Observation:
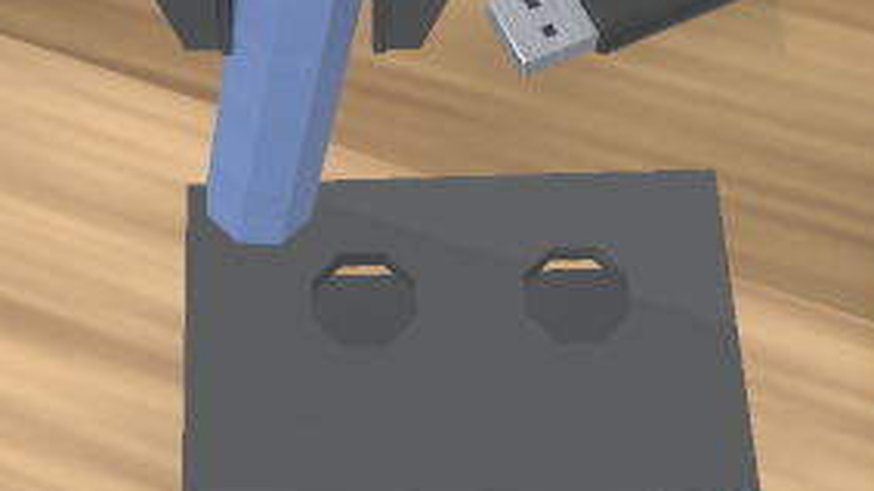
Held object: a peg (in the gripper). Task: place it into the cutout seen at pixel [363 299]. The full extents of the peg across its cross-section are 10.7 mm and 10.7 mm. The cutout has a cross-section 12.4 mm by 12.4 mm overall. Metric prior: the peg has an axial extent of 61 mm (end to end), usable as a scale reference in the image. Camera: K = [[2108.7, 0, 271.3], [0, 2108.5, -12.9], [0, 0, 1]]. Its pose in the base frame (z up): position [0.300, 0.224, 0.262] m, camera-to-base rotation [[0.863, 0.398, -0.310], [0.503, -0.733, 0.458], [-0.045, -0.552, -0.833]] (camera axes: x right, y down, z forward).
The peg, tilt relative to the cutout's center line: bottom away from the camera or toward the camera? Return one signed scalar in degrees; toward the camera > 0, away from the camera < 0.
-1

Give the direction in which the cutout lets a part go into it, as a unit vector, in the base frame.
[0.00, 0.00, -1.00]

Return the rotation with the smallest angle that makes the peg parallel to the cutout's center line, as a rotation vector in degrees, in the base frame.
[4, -7, 0]

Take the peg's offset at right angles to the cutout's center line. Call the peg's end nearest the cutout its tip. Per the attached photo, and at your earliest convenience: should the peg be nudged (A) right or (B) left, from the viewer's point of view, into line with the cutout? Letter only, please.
A

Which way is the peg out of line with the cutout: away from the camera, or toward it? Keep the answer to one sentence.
It is out of line toward the camera.

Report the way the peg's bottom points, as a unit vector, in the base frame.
[-0.12, -0.06, -0.99]

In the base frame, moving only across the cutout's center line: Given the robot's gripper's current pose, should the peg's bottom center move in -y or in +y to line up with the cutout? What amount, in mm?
10.4 mm +y

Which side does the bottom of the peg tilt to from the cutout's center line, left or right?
left

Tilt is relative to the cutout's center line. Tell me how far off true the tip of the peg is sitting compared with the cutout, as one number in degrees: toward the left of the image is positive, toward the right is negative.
8°

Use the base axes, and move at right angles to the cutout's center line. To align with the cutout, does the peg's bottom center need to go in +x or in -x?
+x
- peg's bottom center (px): (259, 196)
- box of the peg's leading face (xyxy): [206, 150, 310, 244]
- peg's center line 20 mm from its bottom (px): (277, 99)
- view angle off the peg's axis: 28°
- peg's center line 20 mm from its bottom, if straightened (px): (248, 98)
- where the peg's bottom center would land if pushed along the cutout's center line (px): (274, 346)
